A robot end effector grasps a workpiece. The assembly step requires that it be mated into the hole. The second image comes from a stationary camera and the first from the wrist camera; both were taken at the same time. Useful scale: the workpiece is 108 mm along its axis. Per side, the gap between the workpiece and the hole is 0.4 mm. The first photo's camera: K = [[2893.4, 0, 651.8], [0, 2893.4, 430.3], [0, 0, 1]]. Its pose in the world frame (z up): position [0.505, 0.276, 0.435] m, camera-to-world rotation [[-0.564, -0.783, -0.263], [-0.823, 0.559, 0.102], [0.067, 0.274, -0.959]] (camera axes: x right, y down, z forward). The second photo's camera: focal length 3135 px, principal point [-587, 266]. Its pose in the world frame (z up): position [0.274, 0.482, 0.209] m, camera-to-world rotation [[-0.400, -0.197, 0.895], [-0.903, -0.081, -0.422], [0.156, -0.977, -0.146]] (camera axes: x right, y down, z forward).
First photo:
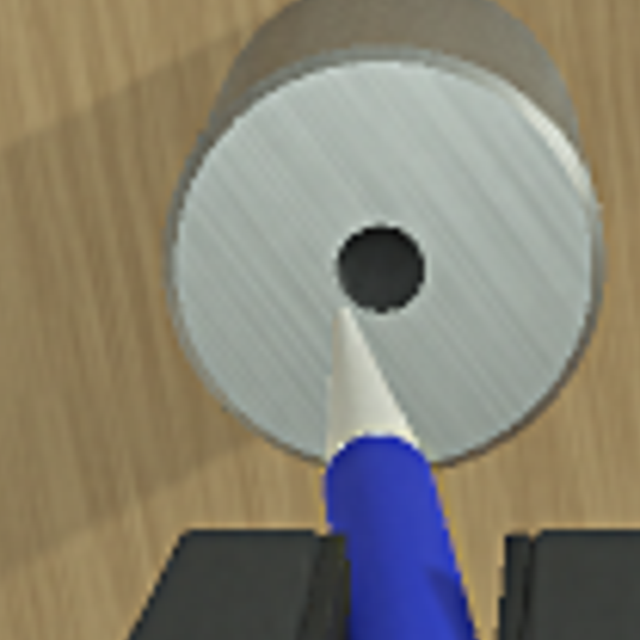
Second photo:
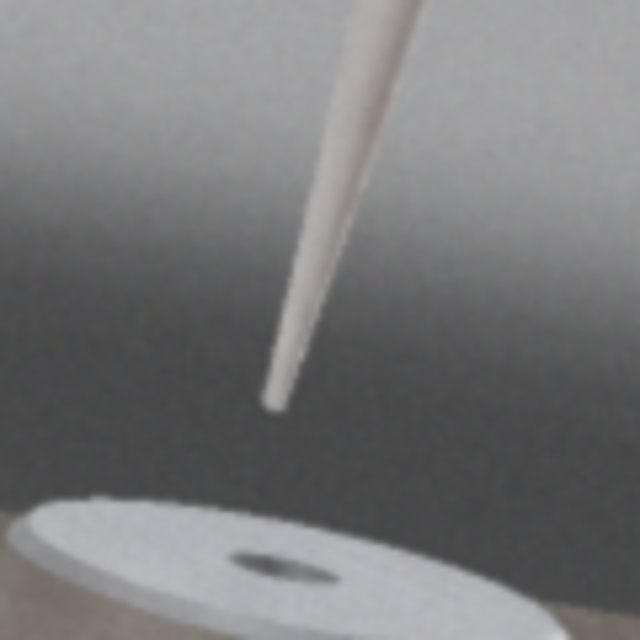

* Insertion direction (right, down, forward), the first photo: [-0.07, -0.27, 0.96]
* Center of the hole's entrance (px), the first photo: [380, 269]
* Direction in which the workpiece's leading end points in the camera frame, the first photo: [-0.15, -0.27, 0.95]
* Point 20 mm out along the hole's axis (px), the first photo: [375, 318]
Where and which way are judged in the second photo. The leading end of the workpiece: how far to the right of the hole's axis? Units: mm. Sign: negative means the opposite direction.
-3
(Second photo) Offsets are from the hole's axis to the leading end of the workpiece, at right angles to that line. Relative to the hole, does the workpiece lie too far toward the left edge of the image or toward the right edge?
It lies too far toward the left edge.
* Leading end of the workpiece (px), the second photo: [272, 407]
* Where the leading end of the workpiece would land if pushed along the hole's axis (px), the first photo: [347, 285]
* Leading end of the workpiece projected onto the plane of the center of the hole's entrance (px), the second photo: [241, 564]
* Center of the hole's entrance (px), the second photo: [282, 568]
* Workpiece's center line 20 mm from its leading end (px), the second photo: [347, 153]
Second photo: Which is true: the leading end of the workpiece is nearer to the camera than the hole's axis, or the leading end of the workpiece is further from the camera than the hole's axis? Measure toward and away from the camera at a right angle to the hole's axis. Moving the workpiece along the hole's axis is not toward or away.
Nearer
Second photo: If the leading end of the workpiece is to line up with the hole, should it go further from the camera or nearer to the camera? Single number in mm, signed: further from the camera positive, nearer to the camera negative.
2
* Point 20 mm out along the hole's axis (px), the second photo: [334, 315]
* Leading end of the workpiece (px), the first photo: [342, 316]
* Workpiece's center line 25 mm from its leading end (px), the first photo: [356, 384]
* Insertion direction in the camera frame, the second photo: [-0.16, 0.98, 0.15]
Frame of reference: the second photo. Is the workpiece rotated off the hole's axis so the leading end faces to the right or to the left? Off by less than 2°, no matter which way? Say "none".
Left
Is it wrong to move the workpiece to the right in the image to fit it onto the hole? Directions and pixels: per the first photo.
No
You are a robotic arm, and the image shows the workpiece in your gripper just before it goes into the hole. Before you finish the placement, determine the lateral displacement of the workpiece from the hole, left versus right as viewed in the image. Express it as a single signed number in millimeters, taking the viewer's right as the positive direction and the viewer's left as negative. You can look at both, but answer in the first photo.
-3 mm
